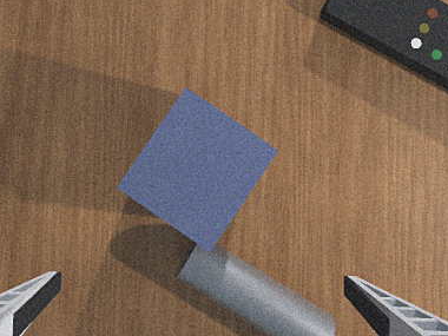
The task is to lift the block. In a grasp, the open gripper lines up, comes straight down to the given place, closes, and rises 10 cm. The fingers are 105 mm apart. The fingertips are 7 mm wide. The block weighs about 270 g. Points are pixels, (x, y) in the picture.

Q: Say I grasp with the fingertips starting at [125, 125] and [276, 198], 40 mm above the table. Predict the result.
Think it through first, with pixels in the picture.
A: Way in: clear.
The fingers overlap it by 32 mm from their tips.
Width at the pads: 63 mm
Once gripped, the pads press on it about 10° from head-on.
Weight: about 270 g
Center of mass: [198, 164], 2 mm horizontally from the middle of where it's gripped
The pads can hold that.
Answer: It's held firmly, and lifts cleanly.
